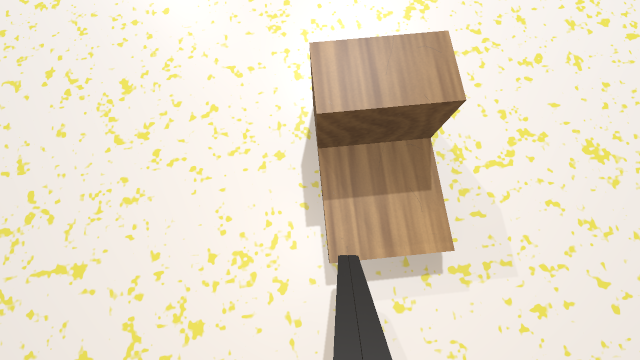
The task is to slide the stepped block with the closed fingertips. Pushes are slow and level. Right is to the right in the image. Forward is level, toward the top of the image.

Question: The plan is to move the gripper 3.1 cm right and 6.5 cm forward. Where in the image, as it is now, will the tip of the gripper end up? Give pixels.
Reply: (412, 112)

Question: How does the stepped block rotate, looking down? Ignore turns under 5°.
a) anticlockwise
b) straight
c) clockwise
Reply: a

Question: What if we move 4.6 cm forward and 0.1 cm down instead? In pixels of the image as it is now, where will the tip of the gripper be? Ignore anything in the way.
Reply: (344, 153)

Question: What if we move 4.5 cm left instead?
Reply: (234, 261)
